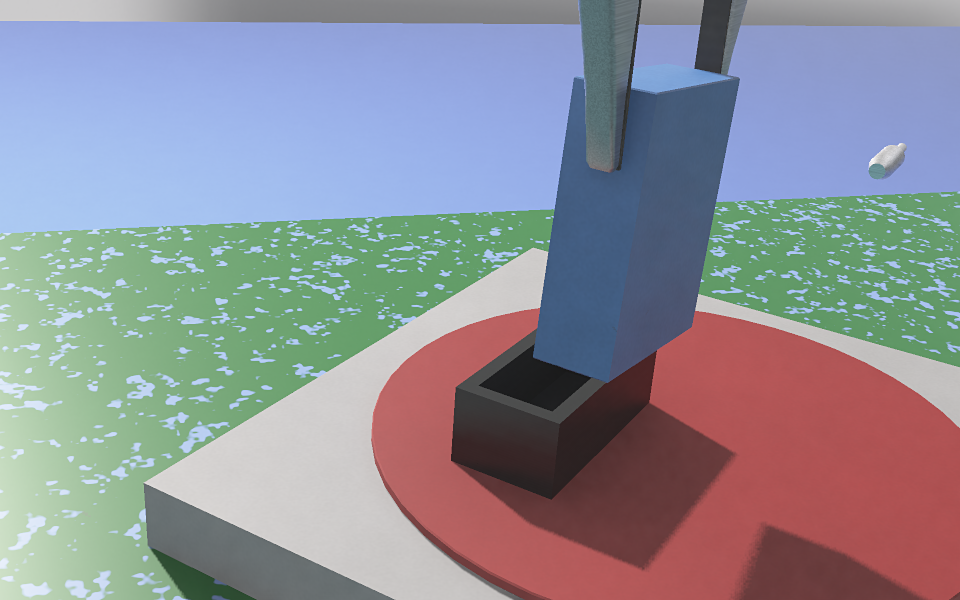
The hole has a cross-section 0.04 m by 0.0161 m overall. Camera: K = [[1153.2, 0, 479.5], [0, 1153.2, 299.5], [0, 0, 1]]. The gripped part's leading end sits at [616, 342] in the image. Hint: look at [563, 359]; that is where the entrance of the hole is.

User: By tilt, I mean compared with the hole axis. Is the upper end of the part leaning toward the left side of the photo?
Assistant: No

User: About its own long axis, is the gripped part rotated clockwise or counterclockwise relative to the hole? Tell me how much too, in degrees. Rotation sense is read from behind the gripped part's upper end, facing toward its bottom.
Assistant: clockwise, 1°

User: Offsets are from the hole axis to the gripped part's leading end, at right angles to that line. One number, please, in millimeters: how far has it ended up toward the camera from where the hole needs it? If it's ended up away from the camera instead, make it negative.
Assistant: +15.4 mm

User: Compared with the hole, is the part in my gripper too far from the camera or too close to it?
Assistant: It's too close to the camera.

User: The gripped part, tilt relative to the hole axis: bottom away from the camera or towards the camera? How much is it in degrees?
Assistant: towards, 6°

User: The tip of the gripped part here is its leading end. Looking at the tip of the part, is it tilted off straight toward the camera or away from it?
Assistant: Toward

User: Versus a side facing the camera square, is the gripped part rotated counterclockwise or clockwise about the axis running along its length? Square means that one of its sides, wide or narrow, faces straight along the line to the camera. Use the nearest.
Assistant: clockwise
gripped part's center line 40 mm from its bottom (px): [653, 129]
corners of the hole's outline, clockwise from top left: [478, 385], [572, 315], [639, 336], [552, 411]
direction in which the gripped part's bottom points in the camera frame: [-0.12, 0.94, 0.33]
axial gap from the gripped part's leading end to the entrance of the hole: 12.8 mm
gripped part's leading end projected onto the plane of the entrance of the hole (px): [609, 402]
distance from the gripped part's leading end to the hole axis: 18.3 mm
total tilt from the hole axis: 6°
